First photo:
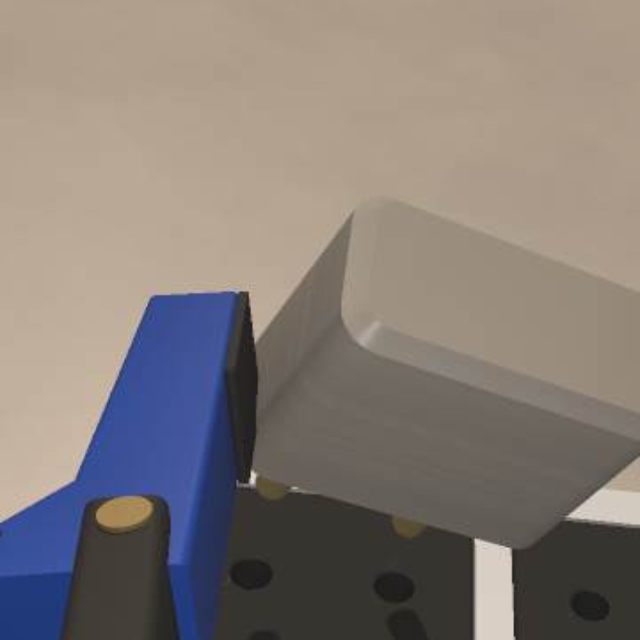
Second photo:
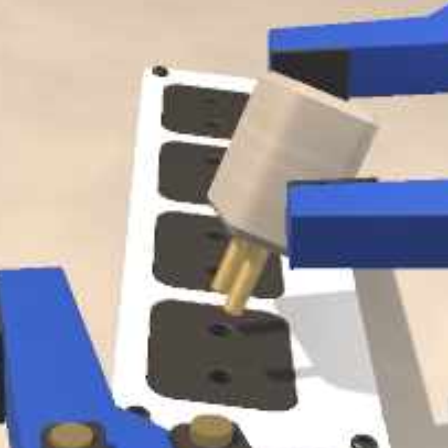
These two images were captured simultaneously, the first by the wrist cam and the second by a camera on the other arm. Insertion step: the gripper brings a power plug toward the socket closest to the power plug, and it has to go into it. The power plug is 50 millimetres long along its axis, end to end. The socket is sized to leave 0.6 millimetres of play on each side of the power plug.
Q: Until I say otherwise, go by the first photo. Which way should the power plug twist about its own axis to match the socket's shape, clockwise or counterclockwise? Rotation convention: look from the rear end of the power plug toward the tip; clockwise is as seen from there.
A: Clockwise
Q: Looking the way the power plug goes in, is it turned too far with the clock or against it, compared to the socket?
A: Against it
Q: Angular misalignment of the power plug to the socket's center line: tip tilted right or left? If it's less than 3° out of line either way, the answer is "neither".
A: Left
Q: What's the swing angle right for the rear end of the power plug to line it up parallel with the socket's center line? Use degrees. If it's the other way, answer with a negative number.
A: -19
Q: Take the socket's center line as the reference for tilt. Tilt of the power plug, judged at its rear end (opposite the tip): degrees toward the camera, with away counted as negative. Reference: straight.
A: 15°
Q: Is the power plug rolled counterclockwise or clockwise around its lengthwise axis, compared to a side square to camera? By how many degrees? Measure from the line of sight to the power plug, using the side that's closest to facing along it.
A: Counterclockwise, 32°
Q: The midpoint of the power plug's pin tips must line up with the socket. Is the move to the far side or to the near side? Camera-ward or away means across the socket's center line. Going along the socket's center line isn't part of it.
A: Near side
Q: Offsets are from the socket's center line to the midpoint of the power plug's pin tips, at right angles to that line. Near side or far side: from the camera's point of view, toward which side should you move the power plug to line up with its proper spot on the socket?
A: Near side
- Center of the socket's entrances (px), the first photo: (323, 579)
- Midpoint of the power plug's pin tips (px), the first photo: (339, 505)
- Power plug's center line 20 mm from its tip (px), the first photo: (406, 435)
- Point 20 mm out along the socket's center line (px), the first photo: (341, 471)
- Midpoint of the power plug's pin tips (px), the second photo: (224, 302)
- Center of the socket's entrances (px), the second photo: (221, 351)
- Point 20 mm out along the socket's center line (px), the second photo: (235, 275)
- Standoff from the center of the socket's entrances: 13 mm
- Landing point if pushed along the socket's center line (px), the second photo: (215, 350)
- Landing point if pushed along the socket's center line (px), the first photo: (327, 572)
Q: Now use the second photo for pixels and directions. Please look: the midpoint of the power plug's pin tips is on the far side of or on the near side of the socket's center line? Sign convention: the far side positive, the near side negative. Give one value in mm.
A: 0
